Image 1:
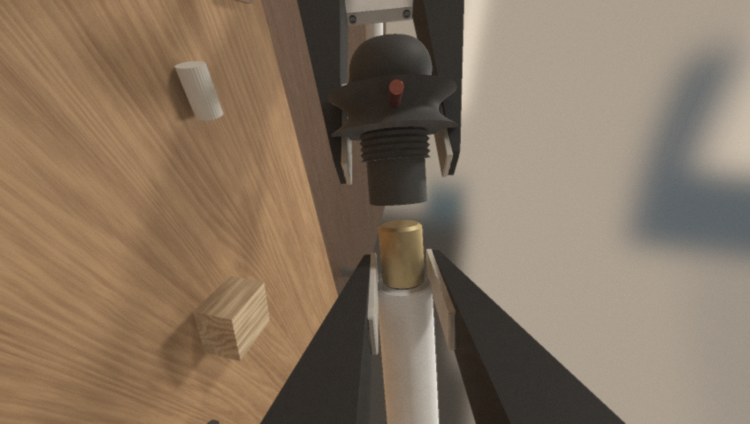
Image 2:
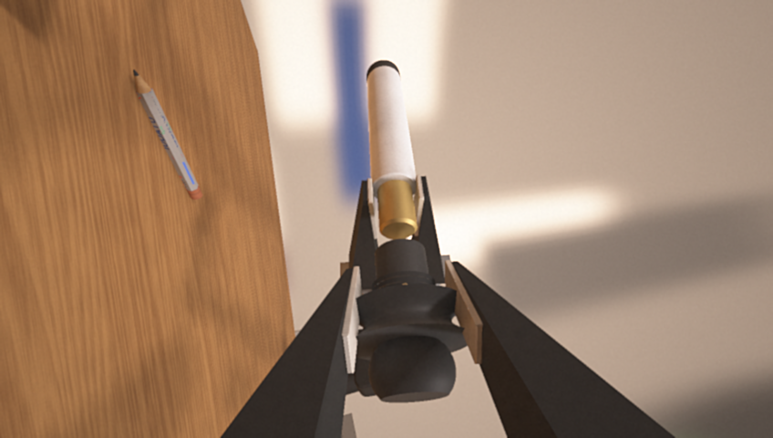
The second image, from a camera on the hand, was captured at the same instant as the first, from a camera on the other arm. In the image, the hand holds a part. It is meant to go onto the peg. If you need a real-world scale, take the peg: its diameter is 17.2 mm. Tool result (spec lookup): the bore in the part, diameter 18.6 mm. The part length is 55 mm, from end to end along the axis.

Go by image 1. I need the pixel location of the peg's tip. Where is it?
(399, 223)
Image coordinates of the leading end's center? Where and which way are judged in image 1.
(398, 202)
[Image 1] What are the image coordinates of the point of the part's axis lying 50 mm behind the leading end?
(389, 64)
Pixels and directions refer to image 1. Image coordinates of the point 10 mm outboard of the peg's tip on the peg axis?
(398, 198)
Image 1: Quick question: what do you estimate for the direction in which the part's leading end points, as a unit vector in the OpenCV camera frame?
[0.07, 0.99, 0.13]
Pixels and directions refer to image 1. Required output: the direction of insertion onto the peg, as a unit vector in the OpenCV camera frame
[0.08, 0.98, 0.17]
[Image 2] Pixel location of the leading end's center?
(399, 252)
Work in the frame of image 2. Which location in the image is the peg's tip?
(398, 231)
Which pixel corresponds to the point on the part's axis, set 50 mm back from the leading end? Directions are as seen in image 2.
(413, 379)
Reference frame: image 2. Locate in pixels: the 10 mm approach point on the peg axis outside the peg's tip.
(400, 250)
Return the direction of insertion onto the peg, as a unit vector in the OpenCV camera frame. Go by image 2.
[-0.06, -0.82, 0.57]
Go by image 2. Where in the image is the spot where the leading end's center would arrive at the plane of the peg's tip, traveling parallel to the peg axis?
(398, 234)
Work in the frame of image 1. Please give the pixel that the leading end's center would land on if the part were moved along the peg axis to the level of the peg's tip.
(399, 225)
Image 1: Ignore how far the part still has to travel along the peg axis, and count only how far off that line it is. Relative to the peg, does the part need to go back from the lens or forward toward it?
Back from the lens, 3 mm.
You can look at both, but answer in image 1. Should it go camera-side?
No.
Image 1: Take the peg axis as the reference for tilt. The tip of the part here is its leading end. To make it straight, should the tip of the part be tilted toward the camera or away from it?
The tip should be tilted 2° away from the camera.
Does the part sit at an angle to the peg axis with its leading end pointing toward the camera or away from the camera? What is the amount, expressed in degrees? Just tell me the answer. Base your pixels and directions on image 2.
Away, 2 deg
